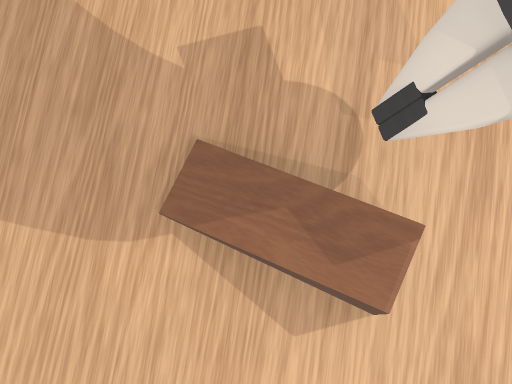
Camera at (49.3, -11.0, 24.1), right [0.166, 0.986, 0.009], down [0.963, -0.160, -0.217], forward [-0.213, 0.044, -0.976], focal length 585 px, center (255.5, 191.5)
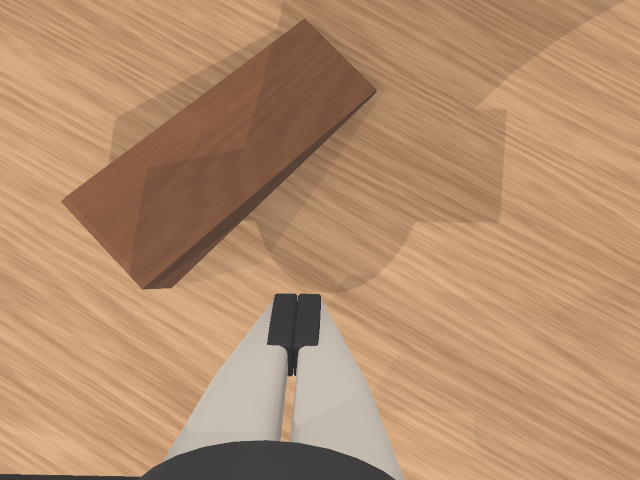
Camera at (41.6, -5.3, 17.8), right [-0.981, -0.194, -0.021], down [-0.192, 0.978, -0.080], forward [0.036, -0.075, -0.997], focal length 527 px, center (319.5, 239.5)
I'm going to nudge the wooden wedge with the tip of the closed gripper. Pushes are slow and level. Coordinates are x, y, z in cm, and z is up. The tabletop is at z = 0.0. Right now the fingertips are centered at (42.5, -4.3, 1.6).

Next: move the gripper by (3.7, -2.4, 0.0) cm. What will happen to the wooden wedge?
It slides, and turns clockwise by about 15° (seen from above).

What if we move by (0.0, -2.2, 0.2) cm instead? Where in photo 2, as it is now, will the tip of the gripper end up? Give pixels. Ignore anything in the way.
(312, 236)

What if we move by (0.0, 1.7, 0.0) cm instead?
(287, 363)
